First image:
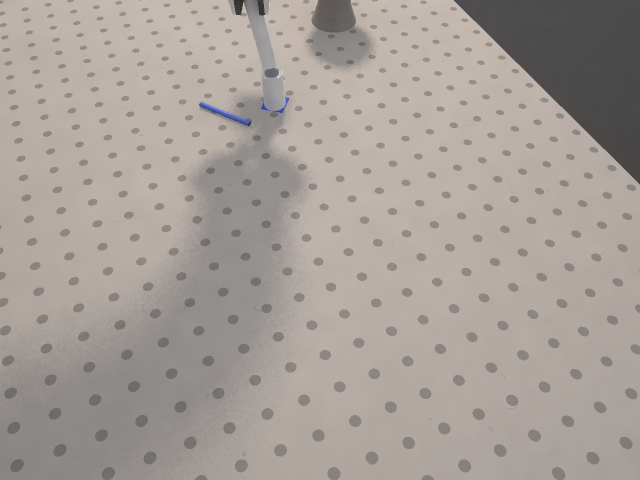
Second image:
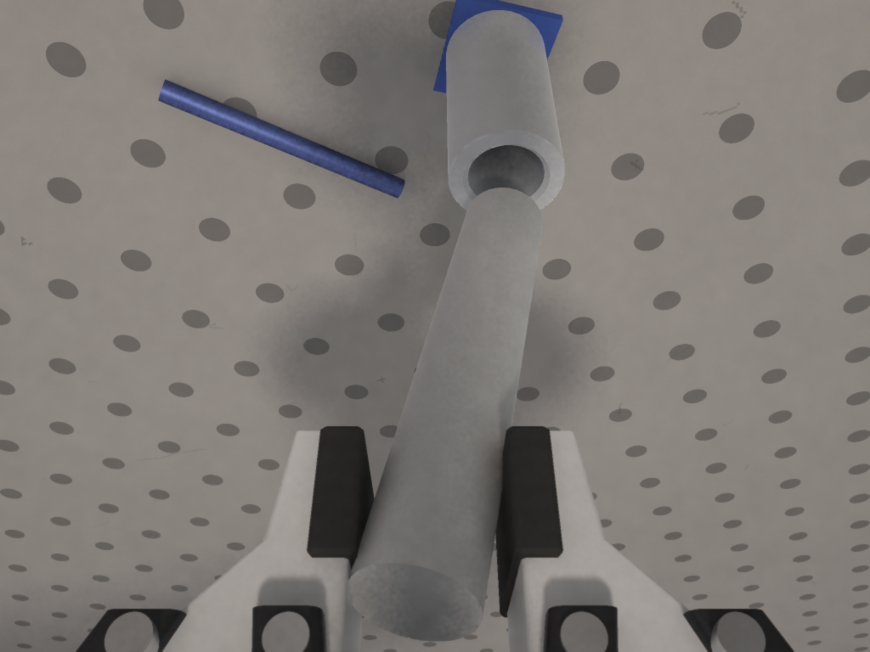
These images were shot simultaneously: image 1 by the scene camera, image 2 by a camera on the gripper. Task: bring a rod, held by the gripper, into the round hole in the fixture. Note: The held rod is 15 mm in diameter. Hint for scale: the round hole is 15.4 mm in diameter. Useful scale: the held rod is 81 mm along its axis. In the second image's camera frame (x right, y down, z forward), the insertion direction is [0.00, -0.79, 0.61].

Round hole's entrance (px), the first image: [271, 72]
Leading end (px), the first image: [269, 65]
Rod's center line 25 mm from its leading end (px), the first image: [263, 42]
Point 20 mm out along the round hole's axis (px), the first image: [269, 56]
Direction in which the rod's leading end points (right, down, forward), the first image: [0.20, 0.73, 0.66]
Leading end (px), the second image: [503, 222]
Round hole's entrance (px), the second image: [506, 179]
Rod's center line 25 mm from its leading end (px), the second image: [486, 297]
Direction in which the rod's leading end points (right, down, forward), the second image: [0.19, -0.62, 0.76]
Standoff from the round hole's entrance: 1.0 cm
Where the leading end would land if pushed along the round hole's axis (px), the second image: [501, 187]
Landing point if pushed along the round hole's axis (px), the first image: [270, 73]
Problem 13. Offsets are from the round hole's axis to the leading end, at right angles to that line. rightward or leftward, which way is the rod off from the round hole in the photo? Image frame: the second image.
leftward
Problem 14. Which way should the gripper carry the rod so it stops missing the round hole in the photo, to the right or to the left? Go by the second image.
It should carry it to the right.
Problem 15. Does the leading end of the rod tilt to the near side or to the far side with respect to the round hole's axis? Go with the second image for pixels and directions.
Far side
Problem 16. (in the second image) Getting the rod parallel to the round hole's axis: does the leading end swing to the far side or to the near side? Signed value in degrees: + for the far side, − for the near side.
-15
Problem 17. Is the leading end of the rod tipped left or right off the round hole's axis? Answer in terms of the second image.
Right
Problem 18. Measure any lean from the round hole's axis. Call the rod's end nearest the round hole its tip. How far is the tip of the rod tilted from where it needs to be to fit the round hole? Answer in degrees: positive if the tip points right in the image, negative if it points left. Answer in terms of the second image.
+9°
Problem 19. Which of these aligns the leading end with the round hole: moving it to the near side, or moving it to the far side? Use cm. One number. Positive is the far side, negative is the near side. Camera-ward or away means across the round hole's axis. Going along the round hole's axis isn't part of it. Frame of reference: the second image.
-0.2
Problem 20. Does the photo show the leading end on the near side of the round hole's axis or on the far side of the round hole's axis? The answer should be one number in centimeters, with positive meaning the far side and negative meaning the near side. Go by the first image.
-0.2
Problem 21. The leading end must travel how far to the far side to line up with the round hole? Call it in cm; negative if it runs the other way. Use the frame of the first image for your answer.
0.2
